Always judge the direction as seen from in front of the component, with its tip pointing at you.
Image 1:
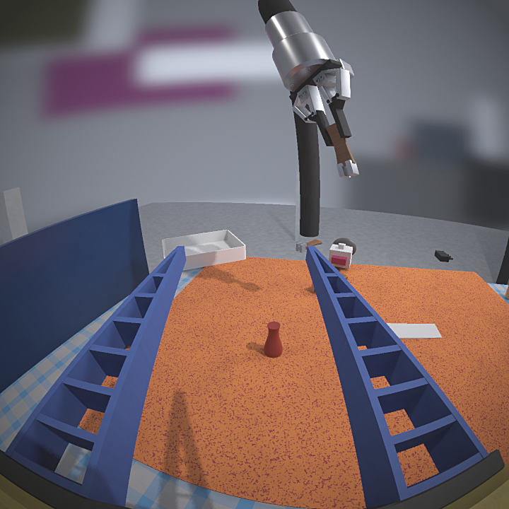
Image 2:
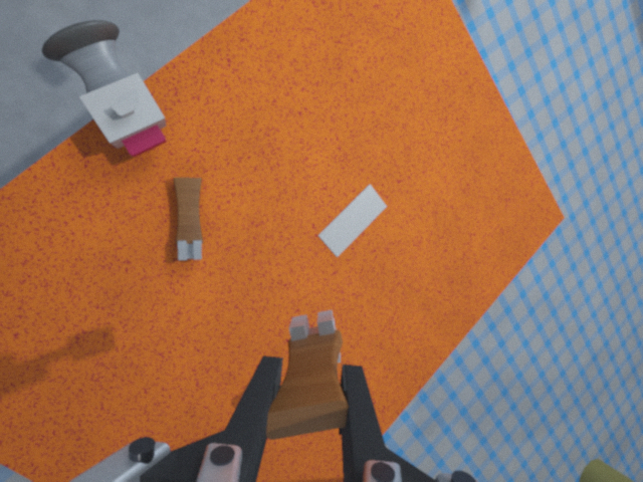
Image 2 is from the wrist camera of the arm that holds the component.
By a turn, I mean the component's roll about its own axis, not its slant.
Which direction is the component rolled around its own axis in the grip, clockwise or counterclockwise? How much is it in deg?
Clockwise, 17 degrees
